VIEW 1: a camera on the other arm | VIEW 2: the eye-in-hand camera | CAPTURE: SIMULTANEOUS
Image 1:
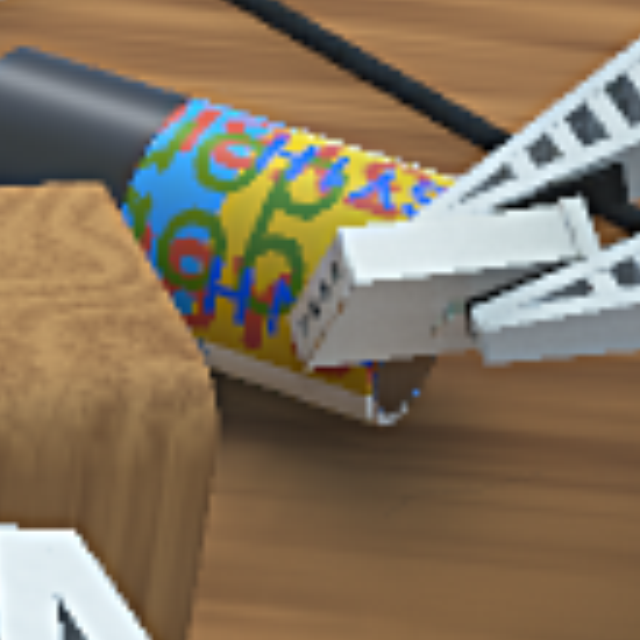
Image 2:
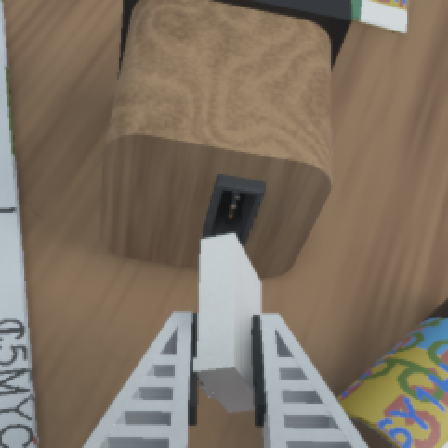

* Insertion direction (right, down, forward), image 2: [0.07, -0.87, 0.49]
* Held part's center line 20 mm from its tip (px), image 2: (231, 372)
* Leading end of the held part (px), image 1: (319, 300)
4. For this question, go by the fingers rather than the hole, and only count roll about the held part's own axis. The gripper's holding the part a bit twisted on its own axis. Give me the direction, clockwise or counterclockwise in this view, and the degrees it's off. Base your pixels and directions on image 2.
Counterclockwise, 20°
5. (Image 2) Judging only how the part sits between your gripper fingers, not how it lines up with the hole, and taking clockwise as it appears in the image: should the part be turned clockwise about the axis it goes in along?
Yes
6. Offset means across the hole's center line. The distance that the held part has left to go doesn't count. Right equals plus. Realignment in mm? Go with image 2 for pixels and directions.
-0.7 mm
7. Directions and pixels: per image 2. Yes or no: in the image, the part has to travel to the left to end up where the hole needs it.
Yes
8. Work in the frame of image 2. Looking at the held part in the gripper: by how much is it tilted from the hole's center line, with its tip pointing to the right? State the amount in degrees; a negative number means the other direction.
-3
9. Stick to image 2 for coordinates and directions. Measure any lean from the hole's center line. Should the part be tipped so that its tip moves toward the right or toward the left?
Its tip should move toward the right.
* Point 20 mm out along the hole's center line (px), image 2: (224, 312)
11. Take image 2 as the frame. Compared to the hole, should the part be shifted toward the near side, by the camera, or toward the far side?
Toward the far side, 9.0 mm.
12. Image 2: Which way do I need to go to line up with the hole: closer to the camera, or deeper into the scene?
Deeper into the scene.
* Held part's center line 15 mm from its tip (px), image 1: (475, 283)
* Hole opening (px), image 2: (231, 218)
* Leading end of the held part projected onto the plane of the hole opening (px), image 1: (155, 310)
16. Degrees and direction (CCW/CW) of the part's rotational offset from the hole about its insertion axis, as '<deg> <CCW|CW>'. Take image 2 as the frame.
28 CCW
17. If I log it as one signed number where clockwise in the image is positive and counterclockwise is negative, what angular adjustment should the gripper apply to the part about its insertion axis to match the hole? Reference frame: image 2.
28°
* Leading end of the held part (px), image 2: (232, 260)
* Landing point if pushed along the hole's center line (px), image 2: (237, 187)
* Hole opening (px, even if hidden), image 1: (141, 393)
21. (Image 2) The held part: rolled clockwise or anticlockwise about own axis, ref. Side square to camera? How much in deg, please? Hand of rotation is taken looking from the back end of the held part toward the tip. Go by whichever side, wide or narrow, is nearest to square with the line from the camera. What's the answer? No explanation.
Anticlockwise, 18 degrees
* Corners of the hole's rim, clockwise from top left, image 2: (222, 189), (257, 195), (239, 244), (208, 239)
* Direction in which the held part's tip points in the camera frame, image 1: [-0.97, 0.12, -0.23]
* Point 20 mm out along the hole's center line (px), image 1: (353, 378)
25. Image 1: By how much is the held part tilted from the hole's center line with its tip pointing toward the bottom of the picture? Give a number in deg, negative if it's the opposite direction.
2
